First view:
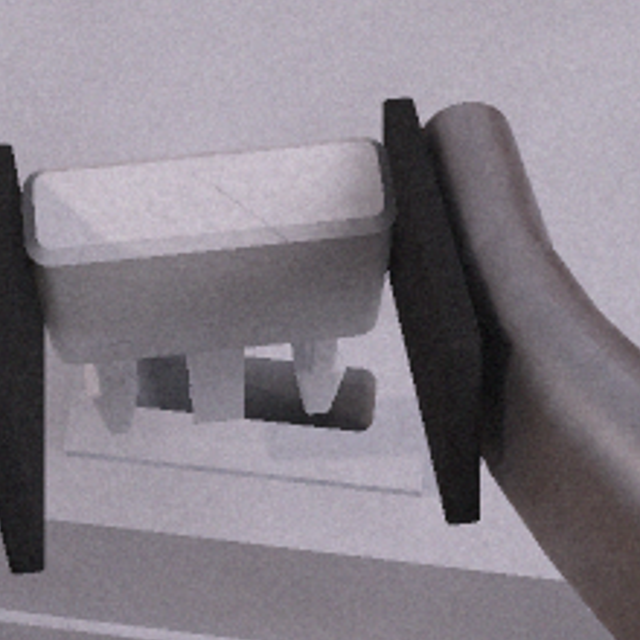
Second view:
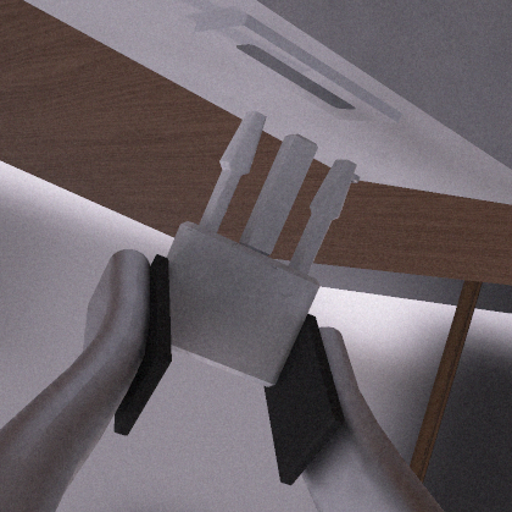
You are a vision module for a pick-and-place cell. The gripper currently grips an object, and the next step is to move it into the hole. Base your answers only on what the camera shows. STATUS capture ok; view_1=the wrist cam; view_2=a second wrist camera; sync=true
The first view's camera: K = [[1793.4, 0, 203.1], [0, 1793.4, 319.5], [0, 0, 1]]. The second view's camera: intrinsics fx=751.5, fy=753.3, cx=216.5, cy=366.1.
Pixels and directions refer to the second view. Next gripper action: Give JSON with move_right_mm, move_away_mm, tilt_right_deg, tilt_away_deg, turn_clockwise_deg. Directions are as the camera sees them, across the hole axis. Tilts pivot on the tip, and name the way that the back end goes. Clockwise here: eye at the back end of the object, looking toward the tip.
{"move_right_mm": -4.9, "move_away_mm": 2.9, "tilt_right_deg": 2, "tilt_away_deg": 0, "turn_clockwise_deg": 14}
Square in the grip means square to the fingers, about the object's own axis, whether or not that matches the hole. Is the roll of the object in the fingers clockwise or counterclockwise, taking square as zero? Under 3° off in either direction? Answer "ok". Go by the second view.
ok
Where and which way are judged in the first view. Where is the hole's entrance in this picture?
[251, 387]
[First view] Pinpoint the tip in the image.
[216, 397]
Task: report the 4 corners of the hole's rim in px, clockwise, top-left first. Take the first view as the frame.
[134, 343], [378, 370], [371, 433], [124, 405]
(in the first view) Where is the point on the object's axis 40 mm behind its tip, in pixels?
[209, 218]
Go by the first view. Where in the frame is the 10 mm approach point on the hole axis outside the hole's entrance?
[248, 353]
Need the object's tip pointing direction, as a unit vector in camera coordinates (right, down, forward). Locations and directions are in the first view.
[0.02, 0.39, 0.92]
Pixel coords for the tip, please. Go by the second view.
[302, 139]
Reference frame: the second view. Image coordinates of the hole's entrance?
[297, 78]
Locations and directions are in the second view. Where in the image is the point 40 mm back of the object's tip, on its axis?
[214, 340]
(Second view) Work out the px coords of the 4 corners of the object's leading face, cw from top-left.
[246, 112], [255, 110], [357, 165], [345, 165]
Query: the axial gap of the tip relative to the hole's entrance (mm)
10 mm
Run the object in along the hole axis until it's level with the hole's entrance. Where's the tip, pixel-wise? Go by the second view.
[324, 84]
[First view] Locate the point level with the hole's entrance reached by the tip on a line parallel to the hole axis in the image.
[220, 430]
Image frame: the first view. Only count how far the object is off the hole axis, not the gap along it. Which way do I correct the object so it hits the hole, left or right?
right
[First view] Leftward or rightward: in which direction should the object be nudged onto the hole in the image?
Rightward
